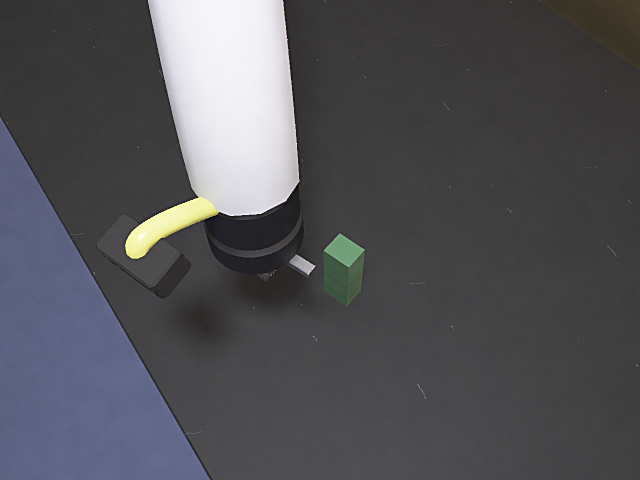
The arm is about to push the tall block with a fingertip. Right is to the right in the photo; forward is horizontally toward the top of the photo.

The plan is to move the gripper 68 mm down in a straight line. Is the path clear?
Yes
